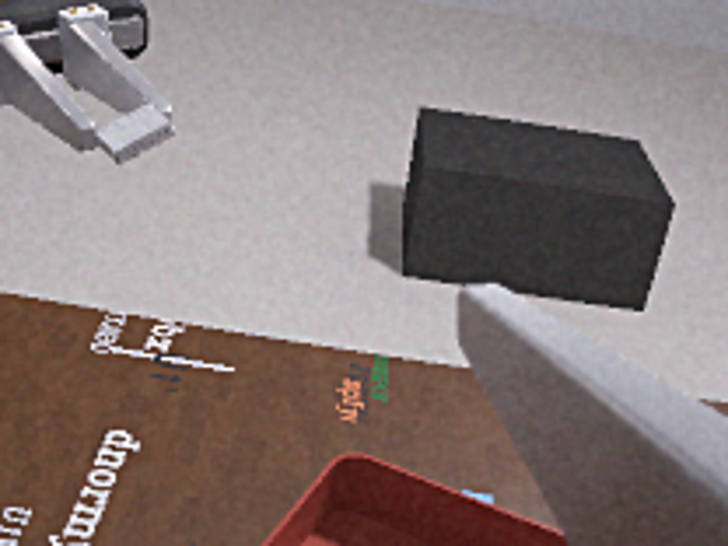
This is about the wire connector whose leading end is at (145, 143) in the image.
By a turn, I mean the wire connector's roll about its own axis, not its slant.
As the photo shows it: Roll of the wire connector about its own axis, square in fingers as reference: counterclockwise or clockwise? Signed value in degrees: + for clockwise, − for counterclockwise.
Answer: -18
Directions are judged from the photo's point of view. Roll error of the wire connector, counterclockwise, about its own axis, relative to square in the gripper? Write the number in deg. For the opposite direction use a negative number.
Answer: 18
